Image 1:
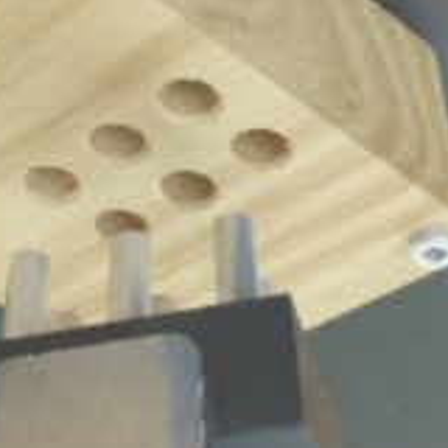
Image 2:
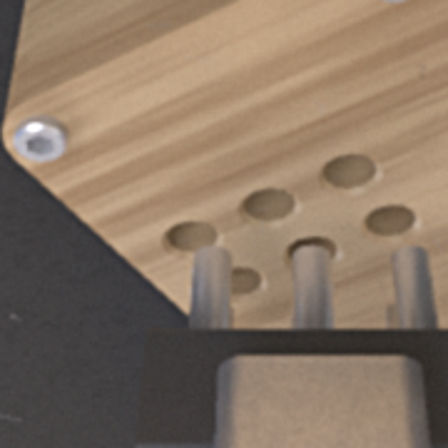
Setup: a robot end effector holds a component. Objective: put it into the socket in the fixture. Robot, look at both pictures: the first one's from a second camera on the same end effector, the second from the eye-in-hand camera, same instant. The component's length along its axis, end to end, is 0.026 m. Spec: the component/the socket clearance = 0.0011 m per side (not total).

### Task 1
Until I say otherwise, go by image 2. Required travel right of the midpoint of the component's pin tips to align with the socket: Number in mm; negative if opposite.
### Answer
-1.8
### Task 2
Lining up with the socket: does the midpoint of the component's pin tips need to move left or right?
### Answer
left
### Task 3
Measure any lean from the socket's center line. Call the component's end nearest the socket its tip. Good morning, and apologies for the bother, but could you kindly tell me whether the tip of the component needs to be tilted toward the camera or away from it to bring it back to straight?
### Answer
Away
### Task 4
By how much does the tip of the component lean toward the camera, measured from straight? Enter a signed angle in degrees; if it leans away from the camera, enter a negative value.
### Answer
3°
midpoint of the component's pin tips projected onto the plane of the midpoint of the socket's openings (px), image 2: (303, 212)
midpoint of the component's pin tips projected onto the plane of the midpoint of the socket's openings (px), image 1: (149, 190)
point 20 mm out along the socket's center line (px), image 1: (144, 330)
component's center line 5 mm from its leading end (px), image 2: (311, 321)
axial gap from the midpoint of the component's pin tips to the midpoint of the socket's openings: 11.1 mm
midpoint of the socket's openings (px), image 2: (291, 232)
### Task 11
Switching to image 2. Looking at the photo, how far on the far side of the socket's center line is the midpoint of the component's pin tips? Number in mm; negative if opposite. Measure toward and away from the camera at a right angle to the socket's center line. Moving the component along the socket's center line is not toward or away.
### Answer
-4.0
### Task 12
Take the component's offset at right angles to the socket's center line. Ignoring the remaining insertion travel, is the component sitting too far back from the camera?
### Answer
No.
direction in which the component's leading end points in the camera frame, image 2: [0.00, -0.65, 0.76]
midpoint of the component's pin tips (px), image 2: (310, 284)
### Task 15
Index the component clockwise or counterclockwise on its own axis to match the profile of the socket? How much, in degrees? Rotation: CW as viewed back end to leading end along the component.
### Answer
30° counterclockwise
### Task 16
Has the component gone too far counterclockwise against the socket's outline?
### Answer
No
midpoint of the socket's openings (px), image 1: (151, 169)
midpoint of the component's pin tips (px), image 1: (145, 275)
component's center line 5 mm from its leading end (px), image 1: (145, 316)
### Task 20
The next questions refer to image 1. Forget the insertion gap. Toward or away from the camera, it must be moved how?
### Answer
Toward the camera
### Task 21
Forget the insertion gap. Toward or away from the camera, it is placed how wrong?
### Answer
Too far away from the camera
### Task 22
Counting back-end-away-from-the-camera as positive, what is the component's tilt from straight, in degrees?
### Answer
-4 degrees
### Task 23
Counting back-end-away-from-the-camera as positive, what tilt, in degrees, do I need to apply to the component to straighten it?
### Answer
4 degrees
